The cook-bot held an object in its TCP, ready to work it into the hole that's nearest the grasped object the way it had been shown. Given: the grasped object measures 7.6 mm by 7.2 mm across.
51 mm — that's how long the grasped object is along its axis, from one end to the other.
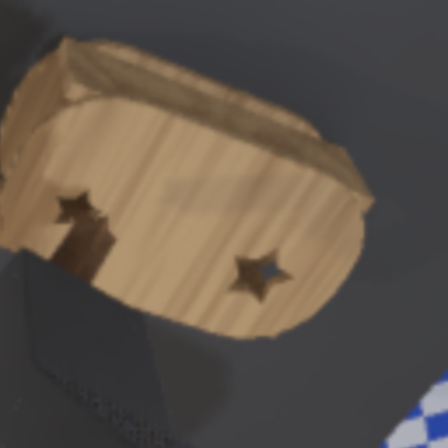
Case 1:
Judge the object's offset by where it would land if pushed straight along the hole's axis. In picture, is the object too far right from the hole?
Yes

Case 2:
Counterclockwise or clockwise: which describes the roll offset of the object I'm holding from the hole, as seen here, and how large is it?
Clockwise, 11°.

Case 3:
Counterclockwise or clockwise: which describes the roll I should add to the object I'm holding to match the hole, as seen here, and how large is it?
Counterclockwise, 11°.

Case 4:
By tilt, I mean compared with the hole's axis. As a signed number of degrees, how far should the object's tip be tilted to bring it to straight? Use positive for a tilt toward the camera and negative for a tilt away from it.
+10°

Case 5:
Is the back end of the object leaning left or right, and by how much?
Left, 19°

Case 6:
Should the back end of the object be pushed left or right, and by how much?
Right, 19°

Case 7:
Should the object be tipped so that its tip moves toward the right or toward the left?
Its tip should move toward the left.

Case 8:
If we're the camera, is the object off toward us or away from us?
toward us

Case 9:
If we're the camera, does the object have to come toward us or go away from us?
away from us

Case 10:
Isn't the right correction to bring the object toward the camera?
No
